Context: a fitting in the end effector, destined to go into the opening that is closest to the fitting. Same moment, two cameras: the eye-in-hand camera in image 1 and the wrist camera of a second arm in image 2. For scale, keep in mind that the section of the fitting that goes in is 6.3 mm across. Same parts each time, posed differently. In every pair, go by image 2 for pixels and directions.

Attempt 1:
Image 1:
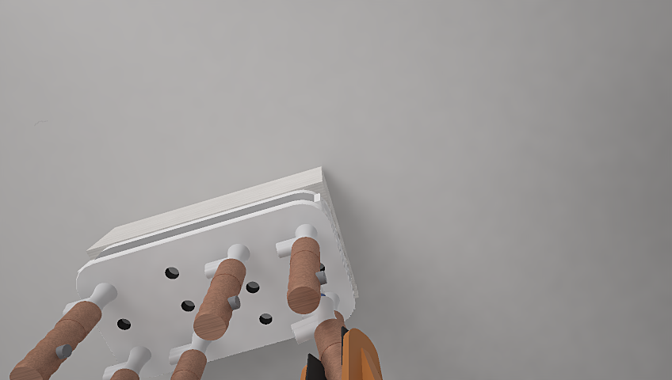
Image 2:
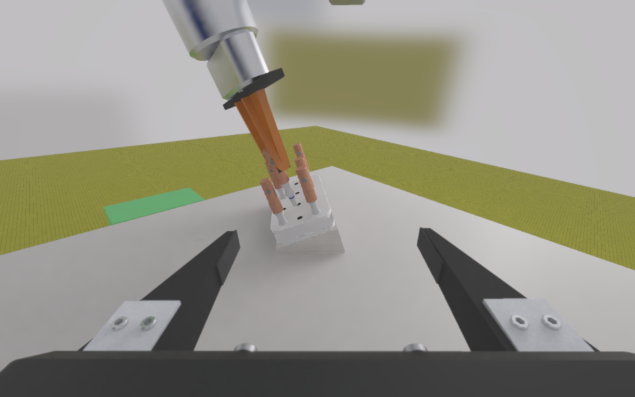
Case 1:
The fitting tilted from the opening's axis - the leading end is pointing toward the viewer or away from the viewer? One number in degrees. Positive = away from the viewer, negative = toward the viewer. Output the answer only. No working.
9
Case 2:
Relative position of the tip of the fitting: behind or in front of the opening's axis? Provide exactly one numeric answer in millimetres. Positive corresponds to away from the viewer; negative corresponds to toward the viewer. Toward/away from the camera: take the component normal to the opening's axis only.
1.5

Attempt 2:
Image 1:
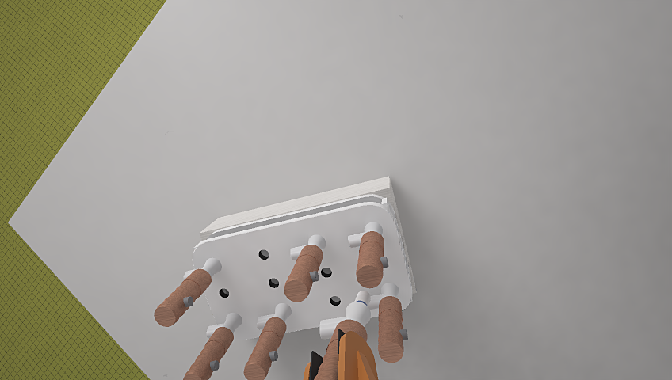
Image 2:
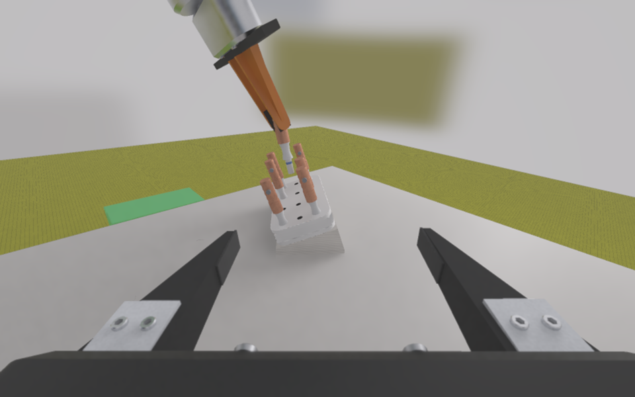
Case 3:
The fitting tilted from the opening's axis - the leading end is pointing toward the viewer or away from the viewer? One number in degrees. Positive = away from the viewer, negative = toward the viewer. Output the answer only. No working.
-3
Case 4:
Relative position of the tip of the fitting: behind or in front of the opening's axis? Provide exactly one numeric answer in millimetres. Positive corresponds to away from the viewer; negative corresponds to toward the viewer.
4.5
